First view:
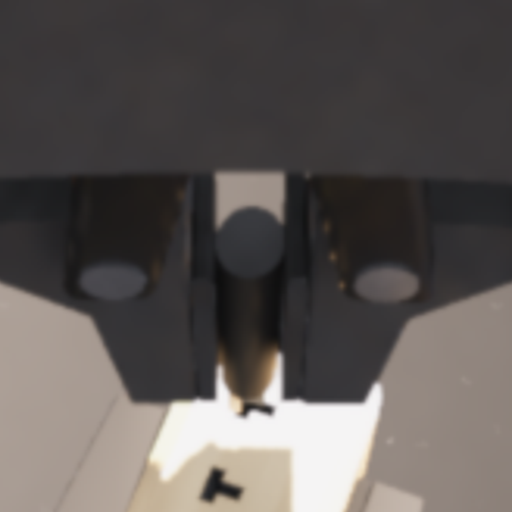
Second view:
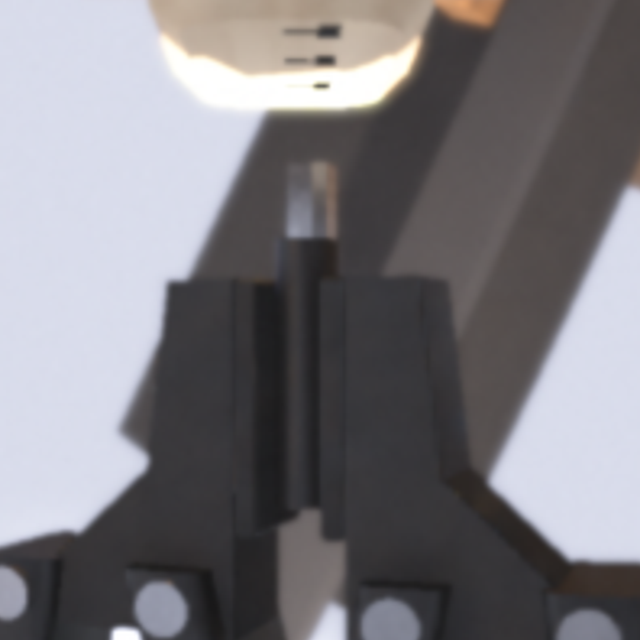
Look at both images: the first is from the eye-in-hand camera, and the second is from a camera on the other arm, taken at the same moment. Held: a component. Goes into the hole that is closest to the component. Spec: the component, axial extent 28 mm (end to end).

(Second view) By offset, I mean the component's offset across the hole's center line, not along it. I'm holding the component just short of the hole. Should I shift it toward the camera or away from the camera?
I should shift it away from the camera.
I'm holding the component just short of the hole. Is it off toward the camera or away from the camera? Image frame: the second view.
It's off toward the camera.
